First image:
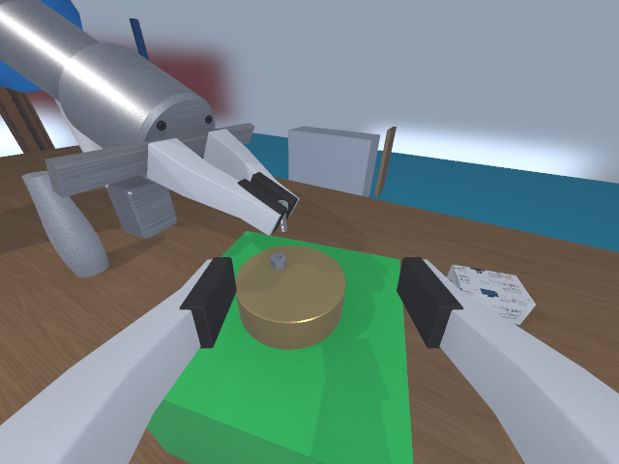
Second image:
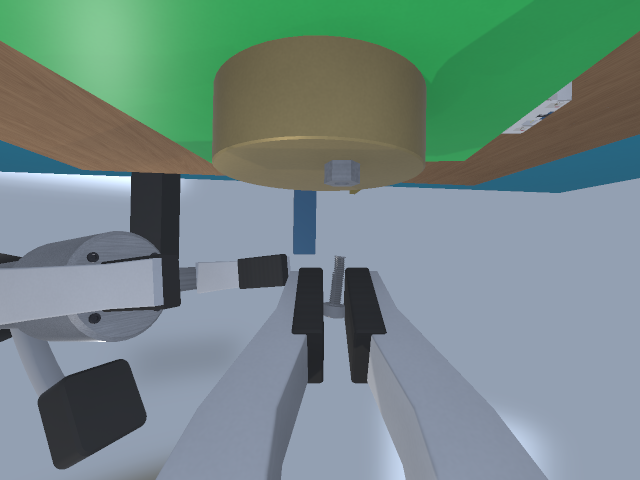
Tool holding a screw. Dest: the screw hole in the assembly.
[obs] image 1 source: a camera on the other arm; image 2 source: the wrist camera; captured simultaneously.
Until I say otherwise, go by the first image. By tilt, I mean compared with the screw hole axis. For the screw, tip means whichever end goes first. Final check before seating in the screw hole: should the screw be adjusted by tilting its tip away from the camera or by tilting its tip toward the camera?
It should be adjusted by tilting its tip 5° toward the camera.
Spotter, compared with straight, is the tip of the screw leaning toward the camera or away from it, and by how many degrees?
Away from the camera, 5°
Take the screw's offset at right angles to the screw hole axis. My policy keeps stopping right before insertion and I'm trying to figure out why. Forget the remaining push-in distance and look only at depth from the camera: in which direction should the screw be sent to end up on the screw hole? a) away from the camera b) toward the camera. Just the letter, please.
a
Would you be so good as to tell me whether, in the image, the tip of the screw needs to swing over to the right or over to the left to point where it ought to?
It needs to swing 4° over to the left.
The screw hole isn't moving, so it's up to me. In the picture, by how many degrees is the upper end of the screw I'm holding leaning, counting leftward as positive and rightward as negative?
4°
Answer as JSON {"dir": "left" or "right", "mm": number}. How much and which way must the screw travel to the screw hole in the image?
{"dir": "left", "mm": 4}
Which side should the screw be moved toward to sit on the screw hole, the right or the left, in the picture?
left
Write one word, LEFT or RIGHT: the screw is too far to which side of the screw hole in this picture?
RIGHT
